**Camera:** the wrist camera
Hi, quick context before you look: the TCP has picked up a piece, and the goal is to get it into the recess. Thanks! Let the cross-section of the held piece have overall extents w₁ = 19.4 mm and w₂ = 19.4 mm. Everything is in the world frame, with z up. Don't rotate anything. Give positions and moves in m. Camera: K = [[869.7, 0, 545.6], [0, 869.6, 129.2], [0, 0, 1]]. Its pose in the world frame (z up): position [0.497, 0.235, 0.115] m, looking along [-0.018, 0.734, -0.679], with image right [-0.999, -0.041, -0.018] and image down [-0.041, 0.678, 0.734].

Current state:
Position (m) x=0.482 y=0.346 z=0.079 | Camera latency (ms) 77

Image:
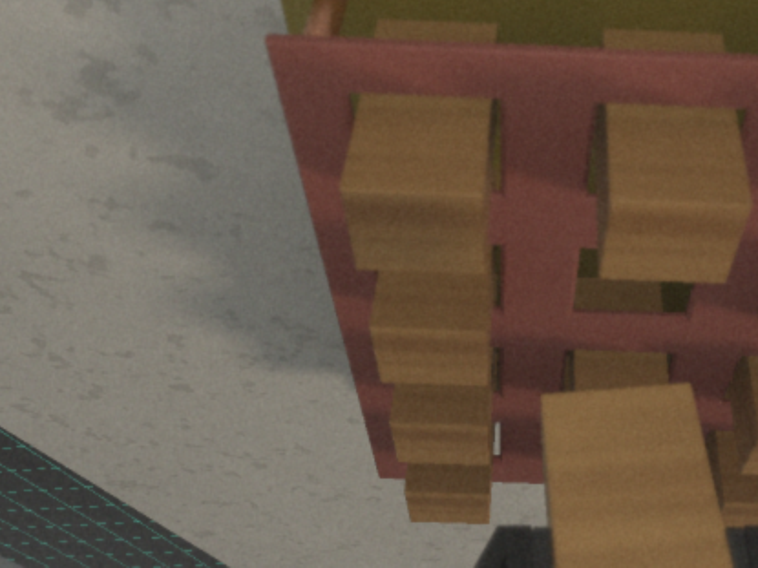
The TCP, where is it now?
x=0.482 y=0.346 z=0.079

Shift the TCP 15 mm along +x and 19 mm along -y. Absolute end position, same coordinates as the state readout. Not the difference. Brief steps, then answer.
Now at x=0.482 y=0.346 z=0.079
Move by x=0.015 y=-0.019 z=0.000
x: 0.482 + 0.015 = 0.497
y: 0.346 - 0.019 = 0.327
z: 0.079 + 0.000 = 0.079
=> x=0.497 y=0.327 z=0.079
